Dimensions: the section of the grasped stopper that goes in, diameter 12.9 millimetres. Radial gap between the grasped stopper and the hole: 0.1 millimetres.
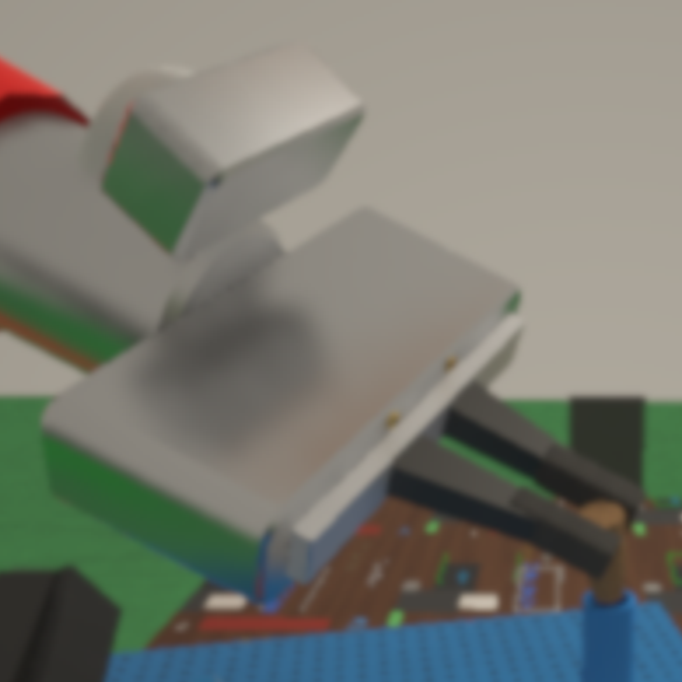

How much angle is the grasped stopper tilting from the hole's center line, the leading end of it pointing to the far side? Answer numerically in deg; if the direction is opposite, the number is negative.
+14
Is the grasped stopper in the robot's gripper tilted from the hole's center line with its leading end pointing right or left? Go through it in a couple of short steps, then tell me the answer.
Leading end at [608, 593]
20 mm back along its center line: [602, 540]
If it were straight, that would be at [609, 532]
The difference has a component of 6.9 px left
At about 3.38 px/mm, that's 6.9 / 3.38 = 2.0 mm
Its back end leans asin(2.0 / 20) = 6° that way, so its leading end points right
Answer: right
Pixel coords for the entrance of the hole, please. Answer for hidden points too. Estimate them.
[609, 598]
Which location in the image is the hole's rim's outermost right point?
[630, 598]
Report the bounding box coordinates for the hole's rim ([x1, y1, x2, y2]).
[588, 589, 630, 607]
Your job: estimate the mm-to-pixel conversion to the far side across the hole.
1.4
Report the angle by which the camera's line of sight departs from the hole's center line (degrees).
65°
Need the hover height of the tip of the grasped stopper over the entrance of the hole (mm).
2.4 mm
